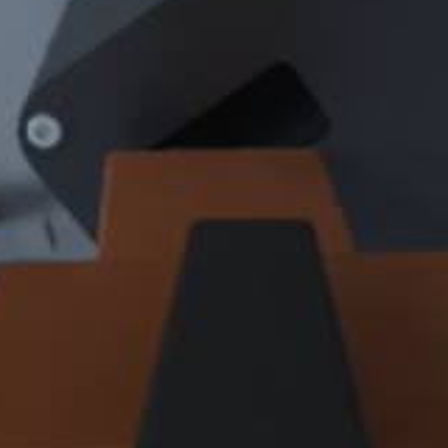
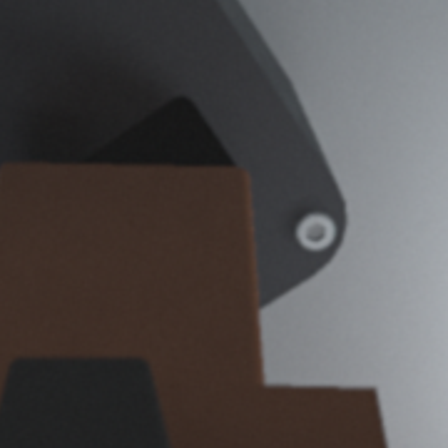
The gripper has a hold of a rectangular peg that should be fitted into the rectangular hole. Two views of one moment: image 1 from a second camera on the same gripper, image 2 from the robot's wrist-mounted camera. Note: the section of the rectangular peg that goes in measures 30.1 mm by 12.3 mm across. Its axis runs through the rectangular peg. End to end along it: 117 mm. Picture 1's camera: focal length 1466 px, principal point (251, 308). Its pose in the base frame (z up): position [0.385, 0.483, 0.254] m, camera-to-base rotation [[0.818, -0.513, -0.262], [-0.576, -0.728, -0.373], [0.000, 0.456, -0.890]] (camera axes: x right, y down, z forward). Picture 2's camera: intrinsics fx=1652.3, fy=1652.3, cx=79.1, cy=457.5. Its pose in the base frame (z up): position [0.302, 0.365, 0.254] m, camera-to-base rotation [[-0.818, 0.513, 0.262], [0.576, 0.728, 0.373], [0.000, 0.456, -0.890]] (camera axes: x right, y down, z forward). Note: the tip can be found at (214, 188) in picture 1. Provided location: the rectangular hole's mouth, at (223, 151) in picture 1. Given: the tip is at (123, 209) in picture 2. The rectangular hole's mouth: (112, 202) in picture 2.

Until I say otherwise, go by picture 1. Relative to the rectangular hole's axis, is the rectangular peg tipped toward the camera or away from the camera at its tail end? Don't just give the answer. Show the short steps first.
Tip at (214, 188)
10 mm back along its center line: (217, 211)
If it were straight, that would be at (212, 217)
The difference has a component of 5.2 px toward the camera
At about 6.76 px/mm, that's 5.2 / 6.76 = 0.8 mm
Its tail end leans asin(0.8 / 10) = 5° that way, so its tip points away from the camera
Answer: toward

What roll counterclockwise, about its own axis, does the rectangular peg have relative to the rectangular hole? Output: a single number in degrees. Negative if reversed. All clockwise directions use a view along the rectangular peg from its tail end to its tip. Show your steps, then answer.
Across its tip, its midline runs from (116, 190) to (311, 186)
Matched to the rectangular hole, that would run from (136, 243) to (294, 133)
So it's rolled about 35° clockwise
Answer: -35

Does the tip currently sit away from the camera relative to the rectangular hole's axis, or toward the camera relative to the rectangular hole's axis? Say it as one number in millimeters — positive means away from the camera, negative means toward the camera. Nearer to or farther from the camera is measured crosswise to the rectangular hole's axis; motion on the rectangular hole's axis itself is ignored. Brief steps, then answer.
Picture 1: tip at (214, 188), rectangular hole at (223, 151)
Picture 2: tip at (123, 209), rectangular hole at (112, 202)
Let g be the gap along the axis, d the offset away from picture 1's camera, and s the offset to the right in picture 1
s ≈ -1.1 mm
In picture 1 it looks 5.3 mm out along the axis: 0.36 g + 0.93 d + 0.01 s = 5.3
In picture 2 it looks 0.9 mm out along the axis: 0.31 g - 0.94 d - 0.12 s = 0.9
Solving: g = 9.1 mm, d = 2.2 mm
Answer: +2.2

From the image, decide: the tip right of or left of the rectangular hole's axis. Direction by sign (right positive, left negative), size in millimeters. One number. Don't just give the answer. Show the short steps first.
Tip at (214, 188), rectangular hole at (223, 151)
Gap along the axis ≈ 9.1 mm
Pushed straight in, it lands at (215, 165)
Its miss has a component of 7.2 px left
Scale that way ≈ 6.79 px/mm
Offset = 7.2 / 6.79 = 1.1 mm
Answer: -1.1

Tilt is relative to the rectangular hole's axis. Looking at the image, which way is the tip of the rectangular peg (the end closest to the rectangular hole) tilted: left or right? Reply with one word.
left

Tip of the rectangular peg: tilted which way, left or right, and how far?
3° to the left
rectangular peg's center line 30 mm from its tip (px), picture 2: (113, 319)
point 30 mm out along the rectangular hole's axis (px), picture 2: (116, 288)
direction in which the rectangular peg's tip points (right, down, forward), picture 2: [0.06, -0.52, 0.85]
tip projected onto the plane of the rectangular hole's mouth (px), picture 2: (121, 186)

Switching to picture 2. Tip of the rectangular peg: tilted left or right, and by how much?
Right by 4°

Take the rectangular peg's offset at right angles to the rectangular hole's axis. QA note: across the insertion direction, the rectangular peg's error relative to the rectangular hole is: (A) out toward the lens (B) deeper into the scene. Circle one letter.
A

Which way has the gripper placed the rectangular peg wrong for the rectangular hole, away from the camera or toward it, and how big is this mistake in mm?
Toward the camera, 2.1 mm.

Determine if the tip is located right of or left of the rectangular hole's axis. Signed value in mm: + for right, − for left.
+1.3

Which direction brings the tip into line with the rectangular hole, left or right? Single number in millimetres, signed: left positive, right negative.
+1.3
